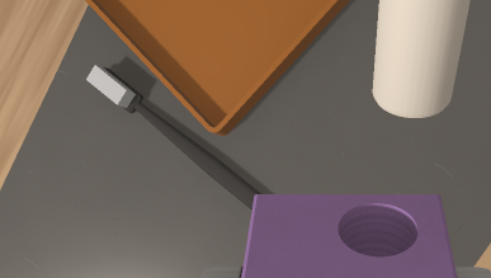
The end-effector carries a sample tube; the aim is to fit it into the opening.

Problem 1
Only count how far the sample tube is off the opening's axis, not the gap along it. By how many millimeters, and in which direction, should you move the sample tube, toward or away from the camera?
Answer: 1 mm toward the camera
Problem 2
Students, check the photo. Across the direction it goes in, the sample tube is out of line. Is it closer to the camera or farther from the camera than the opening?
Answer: Farther
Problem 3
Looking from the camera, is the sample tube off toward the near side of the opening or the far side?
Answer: Far side
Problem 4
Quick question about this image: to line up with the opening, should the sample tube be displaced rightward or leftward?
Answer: It should be displaced leftward.
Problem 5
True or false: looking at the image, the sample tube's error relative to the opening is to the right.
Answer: True
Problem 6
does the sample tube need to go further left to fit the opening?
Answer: yes
